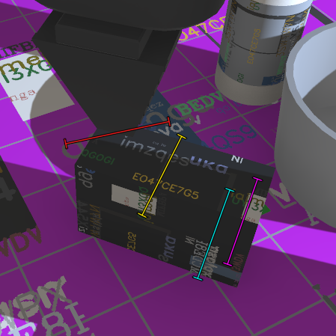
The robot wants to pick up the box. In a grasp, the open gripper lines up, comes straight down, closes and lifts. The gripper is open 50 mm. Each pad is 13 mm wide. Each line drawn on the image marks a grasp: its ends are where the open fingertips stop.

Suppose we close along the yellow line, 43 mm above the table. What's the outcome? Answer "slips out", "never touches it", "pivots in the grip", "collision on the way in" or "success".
success
